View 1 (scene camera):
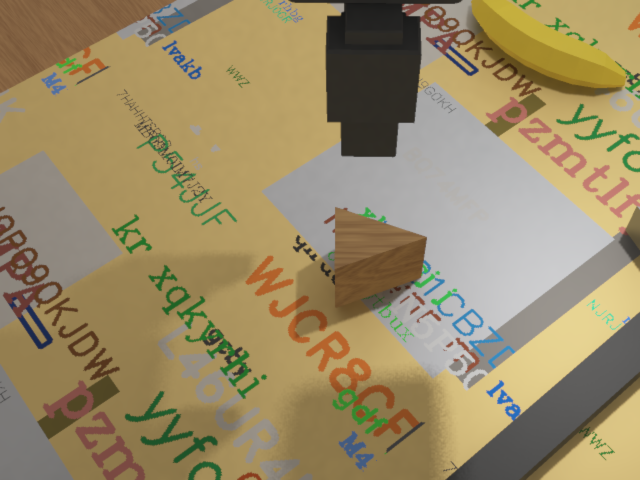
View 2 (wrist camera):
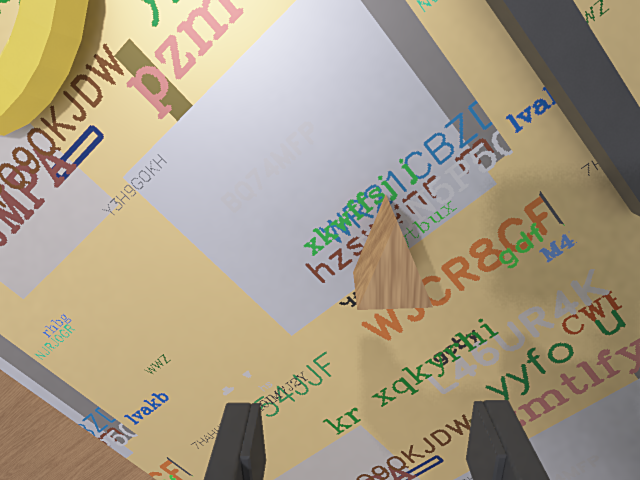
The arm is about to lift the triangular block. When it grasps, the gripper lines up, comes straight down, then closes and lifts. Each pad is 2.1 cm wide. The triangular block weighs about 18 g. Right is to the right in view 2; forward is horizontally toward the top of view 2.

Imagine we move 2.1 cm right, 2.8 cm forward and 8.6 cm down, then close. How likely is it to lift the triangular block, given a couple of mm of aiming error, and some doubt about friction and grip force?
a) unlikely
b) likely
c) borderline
c

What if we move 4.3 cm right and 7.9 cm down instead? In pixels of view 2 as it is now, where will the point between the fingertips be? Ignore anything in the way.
[448, 289]

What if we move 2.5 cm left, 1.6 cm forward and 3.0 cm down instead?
[283, 318]
